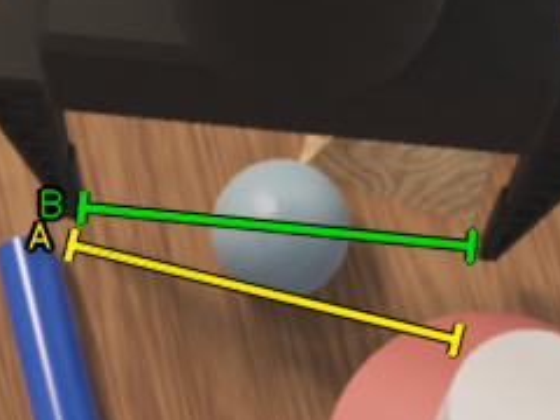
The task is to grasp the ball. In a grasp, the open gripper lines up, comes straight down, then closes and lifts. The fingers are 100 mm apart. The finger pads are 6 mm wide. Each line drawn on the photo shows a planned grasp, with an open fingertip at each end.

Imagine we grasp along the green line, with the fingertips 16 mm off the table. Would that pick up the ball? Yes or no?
Yes
